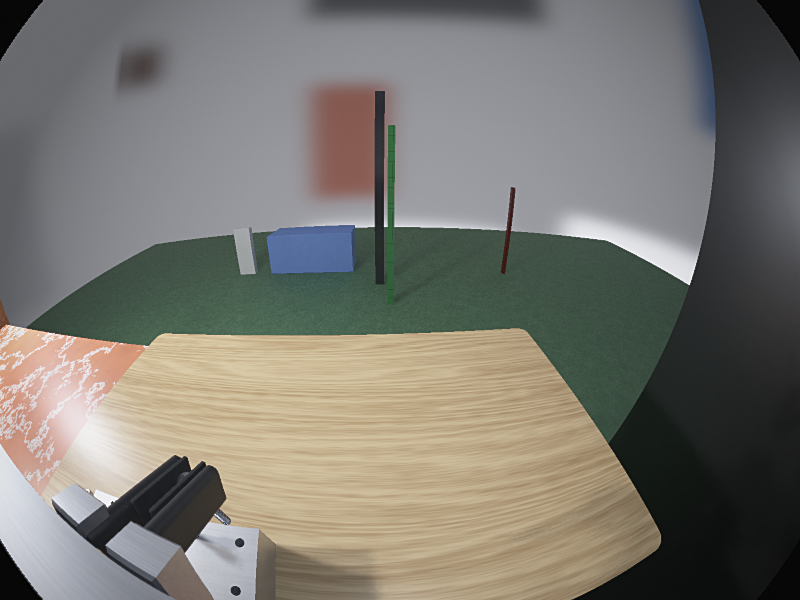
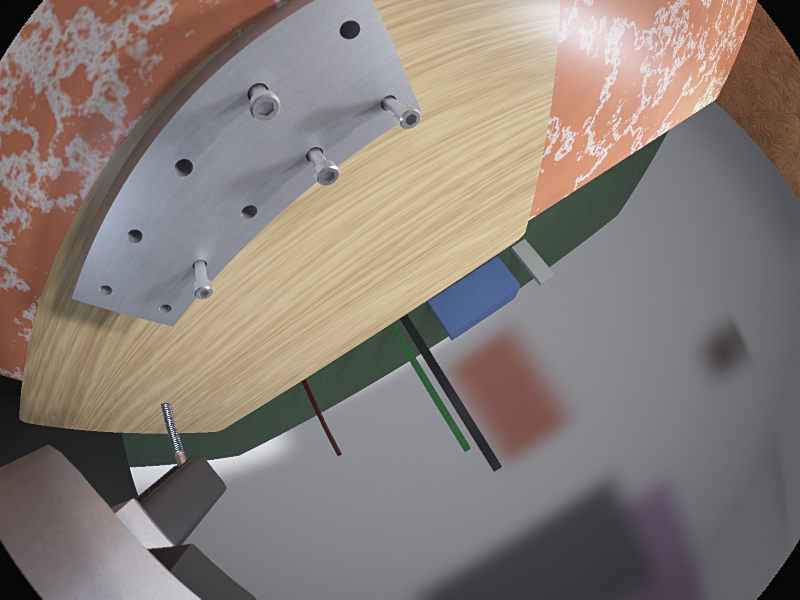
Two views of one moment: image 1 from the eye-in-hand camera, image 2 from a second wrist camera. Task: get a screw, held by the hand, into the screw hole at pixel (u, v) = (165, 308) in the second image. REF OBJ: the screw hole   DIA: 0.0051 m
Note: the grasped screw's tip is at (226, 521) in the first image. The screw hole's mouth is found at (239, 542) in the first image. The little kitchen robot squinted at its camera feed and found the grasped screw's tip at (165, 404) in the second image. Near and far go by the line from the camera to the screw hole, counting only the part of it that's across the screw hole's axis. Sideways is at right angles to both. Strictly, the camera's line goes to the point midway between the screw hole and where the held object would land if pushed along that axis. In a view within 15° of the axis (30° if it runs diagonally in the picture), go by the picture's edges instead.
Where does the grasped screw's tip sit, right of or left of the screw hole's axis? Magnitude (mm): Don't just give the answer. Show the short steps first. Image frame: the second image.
Tip at (165, 404), screw hole at (165, 308)
Gap along the axis ≈ 33.4 mm
Pushed straight in, it lands at (153, 321)
Its miss has a component of 12.6 px left
Scale that way ≈ 2.37 px/mm
Offset = 12.6 / 2.37 = 5.3 mm
So: left, 5.3 mm

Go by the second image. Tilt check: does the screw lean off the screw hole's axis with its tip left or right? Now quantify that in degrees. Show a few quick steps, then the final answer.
Tip at (165, 404)
20 mm back along its center line: (181, 461)
If it were straight, that would be at (181, 461)
The difference has a component of 0.0 px left
At about 2.82 px/mm, that's 0.0 / 2.82 = 0.0 mm
Its rear end leans asin(0.0 / 20) = 0° that way
So: 0°

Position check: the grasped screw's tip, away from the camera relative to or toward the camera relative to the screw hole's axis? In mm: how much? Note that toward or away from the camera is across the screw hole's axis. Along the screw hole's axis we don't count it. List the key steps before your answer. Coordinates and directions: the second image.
The second image: tip at (165, 404), screw hole at (165, 308)
The first image: tip at (226, 521), screw hole at (239, 542)
Let g be the gap along the axis, d the offset away from the second image's camera, and s the offset to the right in the second image
s ≈ -5.3 mm
In the second image it looks 31.4 mm out along the axis: 0.8 g + 0.6 d + 0.02 s = 31.4
In the first image it looks -3.9 mm across the axis (down is positive): -0.86 d - 0.52 s = -3.9
Solving: g = 33.6 mm, d = 7.7 mm
So: away, 7.7 mm

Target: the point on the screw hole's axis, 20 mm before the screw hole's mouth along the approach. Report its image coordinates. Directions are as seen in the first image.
(221, 528)

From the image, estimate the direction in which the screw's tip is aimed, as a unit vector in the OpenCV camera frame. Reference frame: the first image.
[-0.01, 0.90, 0.45]

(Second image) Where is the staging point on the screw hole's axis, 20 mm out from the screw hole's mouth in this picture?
(171, 356)

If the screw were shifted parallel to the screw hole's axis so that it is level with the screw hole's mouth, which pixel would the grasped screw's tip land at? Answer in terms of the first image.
(257, 546)
